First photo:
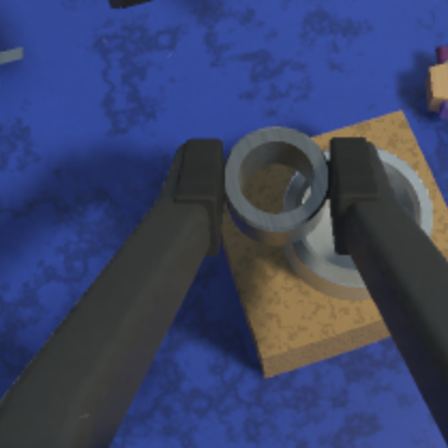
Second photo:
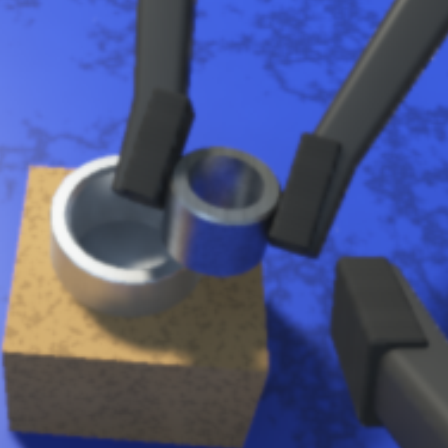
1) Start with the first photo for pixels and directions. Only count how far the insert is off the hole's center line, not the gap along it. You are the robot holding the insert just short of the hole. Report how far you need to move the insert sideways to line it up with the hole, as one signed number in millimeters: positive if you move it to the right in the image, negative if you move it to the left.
+20.0 mm
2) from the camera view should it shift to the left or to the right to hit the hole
to the right
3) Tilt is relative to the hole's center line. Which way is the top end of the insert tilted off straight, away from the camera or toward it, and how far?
Toward the camera, 7 degrees
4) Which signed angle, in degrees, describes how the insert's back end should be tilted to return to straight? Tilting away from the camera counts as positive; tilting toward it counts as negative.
+7°
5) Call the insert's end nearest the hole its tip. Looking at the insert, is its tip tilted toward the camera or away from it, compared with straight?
away
